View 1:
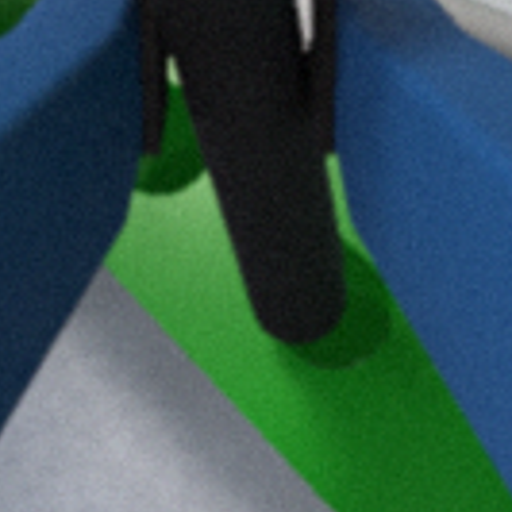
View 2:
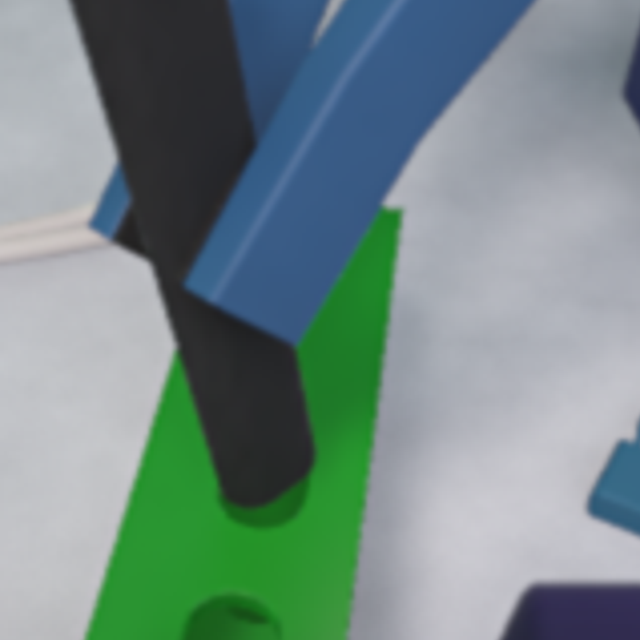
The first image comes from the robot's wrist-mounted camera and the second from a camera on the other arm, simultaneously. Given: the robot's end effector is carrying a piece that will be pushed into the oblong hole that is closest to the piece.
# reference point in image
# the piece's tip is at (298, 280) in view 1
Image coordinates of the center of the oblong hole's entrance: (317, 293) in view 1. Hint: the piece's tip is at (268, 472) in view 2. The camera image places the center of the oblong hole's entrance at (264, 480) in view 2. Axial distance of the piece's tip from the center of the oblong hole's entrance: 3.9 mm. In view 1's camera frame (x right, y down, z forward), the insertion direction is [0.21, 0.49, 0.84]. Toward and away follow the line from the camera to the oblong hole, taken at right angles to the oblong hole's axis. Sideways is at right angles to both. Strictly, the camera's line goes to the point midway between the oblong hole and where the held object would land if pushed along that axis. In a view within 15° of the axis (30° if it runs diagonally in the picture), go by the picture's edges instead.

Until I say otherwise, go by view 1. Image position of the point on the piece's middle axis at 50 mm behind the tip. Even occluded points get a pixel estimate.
(237, 31)

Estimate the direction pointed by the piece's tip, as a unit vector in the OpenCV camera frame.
[0.15, 0.64, 0.75]

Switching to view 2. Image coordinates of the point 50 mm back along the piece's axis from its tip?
(208, 232)

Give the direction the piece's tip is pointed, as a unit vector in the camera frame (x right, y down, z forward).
[0.17, 0.61, 0.78]

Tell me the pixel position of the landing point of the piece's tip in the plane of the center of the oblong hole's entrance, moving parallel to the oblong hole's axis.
(268, 488)

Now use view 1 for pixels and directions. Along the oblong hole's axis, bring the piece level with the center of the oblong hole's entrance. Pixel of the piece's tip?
(304, 289)

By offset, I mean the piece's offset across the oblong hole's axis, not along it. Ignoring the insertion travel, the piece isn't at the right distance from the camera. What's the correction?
Bring it closer to the camera.

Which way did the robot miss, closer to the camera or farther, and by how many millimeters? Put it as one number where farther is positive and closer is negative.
+1.3 mm

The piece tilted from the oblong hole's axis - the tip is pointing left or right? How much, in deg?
left, 8°

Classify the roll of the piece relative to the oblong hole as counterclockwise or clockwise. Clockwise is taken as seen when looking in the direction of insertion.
clockwise

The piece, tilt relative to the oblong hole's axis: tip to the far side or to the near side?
near side

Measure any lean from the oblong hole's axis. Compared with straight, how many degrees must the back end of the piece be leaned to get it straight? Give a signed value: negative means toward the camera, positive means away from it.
-7°

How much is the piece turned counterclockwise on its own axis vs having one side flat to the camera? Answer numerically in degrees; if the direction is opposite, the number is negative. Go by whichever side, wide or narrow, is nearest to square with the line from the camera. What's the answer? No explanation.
-11
